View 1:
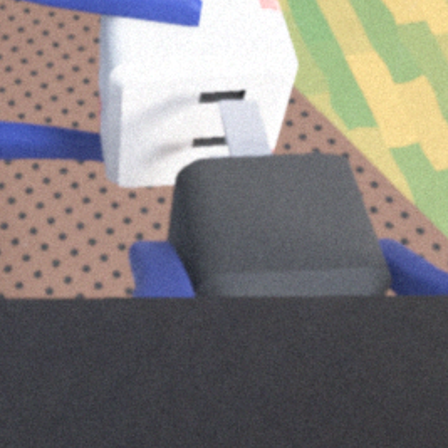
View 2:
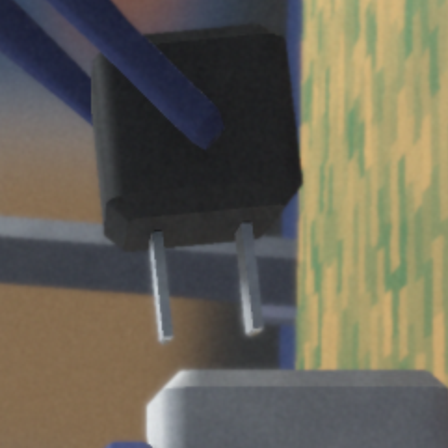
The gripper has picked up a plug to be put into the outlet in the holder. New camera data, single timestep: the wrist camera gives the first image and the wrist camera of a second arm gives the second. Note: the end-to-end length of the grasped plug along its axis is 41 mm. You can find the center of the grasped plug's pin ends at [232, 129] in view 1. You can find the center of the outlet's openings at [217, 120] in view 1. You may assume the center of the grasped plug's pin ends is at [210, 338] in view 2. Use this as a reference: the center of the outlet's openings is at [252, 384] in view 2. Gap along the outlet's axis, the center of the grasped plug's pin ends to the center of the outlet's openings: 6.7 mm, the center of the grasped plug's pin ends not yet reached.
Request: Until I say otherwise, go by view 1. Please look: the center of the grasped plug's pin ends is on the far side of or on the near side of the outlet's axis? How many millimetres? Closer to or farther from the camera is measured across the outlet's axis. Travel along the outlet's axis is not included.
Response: 5.4 mm to the near side
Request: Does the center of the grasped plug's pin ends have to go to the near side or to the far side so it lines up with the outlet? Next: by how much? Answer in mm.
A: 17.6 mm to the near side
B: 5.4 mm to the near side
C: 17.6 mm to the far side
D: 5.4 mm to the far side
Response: D
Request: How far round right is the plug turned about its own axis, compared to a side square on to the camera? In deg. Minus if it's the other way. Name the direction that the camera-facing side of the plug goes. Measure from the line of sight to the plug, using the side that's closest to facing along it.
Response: 16.9
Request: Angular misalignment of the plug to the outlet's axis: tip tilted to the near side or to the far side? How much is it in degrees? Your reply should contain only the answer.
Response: 5.6 degrees to the far side
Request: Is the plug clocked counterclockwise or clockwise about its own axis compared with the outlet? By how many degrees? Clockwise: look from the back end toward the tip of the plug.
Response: 0.8 degrees clockwise
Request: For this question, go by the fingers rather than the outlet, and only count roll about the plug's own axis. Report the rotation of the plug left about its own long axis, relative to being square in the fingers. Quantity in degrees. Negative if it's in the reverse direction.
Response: -0.1
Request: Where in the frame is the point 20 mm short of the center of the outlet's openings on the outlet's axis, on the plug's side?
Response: [239, 213]
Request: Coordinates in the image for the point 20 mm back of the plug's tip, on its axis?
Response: [255, 222]
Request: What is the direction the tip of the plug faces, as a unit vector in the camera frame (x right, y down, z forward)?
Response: [-0.04, -0.74, 0.68]
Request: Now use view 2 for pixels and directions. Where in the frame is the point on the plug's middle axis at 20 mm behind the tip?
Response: [195, 201]
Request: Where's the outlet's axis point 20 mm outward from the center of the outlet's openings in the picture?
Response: [249, 246]
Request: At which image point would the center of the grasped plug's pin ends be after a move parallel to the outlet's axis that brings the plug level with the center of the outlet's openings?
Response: [211, 385]
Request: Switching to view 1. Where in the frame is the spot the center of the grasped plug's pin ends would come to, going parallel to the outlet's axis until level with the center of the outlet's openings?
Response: [224, 99]
